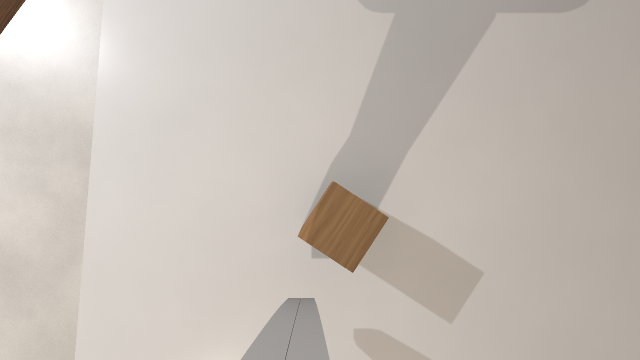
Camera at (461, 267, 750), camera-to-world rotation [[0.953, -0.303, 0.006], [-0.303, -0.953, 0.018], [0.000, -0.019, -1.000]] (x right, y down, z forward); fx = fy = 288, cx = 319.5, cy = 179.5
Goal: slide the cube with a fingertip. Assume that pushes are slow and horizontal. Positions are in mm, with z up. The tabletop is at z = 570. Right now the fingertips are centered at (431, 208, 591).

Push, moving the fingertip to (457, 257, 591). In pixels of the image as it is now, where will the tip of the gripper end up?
(319, 203)

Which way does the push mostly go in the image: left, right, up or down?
up

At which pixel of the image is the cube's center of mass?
(340, 222)

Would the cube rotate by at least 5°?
Yes

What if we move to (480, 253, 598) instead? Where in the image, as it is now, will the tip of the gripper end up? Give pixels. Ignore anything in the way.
(363, 199)
